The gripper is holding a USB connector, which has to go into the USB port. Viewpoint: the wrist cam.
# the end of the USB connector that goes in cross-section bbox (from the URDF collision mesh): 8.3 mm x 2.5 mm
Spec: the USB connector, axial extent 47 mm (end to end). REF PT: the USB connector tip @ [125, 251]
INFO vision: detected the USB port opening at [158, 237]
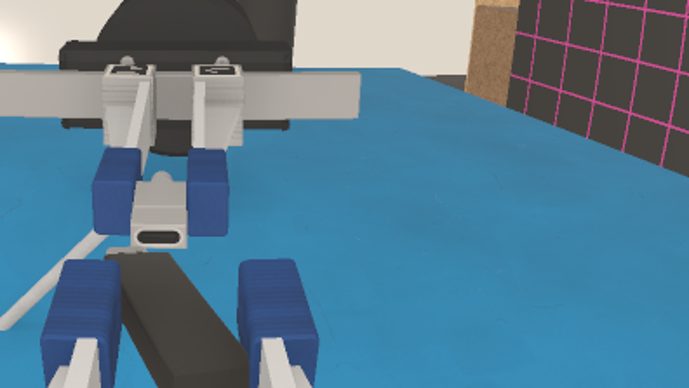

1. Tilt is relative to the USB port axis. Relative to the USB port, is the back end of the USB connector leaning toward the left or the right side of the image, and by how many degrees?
Toward the right side, 19 degrees
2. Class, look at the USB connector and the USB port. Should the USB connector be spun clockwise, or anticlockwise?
anticlockwise
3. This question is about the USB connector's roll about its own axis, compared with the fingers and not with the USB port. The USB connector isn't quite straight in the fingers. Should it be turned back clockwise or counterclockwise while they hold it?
It should be turned back counterclockwise, 6 degrees.
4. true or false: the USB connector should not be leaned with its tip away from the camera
true
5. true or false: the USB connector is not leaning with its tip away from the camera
false
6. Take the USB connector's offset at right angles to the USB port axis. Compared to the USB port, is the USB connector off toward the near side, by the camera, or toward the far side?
Toward the far side, 2.0 mm.
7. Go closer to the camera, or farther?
Closer.
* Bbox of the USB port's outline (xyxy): [137, 230, 180, 243]
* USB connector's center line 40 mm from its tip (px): [196, 361]
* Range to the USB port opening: 14.0 cm
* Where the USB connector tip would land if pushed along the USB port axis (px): [127, 242]
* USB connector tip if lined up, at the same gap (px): [158, 246]
